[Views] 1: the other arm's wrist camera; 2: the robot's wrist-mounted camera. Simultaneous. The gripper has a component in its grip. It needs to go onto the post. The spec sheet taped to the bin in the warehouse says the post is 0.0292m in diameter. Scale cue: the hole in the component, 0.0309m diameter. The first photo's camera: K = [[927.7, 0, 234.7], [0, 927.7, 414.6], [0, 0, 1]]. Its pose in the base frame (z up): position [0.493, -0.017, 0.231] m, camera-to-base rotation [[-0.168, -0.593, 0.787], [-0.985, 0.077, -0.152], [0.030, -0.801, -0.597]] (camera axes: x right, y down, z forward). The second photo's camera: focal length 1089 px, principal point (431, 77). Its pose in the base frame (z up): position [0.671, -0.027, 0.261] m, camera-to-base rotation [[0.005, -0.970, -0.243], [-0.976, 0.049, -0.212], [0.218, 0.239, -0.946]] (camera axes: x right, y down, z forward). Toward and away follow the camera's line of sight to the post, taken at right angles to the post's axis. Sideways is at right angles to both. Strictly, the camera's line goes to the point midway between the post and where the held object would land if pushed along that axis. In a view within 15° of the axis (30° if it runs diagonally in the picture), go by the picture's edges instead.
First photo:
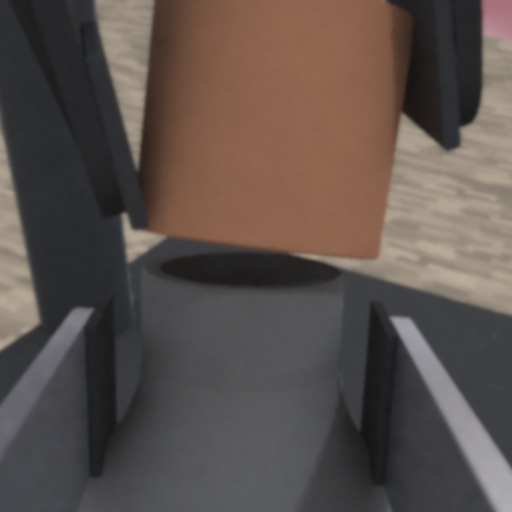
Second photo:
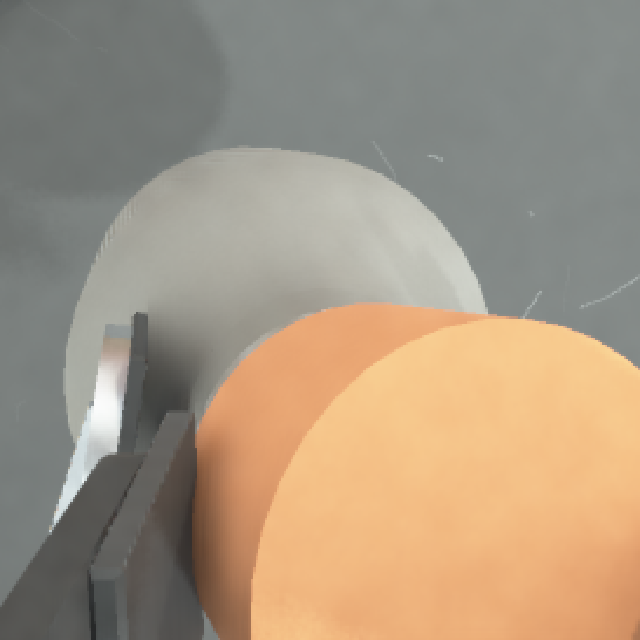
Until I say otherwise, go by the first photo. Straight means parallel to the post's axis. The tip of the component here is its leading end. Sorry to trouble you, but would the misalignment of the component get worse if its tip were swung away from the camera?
No

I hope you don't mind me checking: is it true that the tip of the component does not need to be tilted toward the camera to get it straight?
Yes

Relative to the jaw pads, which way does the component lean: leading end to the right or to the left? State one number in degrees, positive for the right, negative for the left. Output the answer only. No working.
-21

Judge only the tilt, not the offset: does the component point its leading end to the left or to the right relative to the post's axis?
Left

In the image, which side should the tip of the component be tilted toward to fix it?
Right

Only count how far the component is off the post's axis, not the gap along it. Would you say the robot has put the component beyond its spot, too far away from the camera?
No

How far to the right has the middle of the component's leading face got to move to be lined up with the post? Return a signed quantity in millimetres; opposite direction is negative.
-1.6
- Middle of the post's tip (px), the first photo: (243, 268)
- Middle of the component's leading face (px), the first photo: (255, 242)
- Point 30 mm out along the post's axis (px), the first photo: (249, 43)
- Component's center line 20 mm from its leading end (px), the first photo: (274, 93)
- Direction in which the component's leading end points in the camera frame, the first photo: [-0.12, 0.97, 0.22]
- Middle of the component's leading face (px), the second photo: (367, 492)
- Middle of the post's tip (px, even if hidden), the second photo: (345, 460)
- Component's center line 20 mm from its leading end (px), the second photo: (447, 543)
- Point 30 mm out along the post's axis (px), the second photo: (422, 585)
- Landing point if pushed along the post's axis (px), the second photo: (359, 479)
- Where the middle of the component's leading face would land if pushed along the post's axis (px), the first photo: (254, 271)

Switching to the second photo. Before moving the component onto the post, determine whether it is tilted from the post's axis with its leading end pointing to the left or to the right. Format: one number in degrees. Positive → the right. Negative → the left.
-9

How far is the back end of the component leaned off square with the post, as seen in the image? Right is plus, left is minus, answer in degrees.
9°

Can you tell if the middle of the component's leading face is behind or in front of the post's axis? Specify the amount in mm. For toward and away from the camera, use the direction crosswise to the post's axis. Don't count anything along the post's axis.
Behind, 2.4 mm
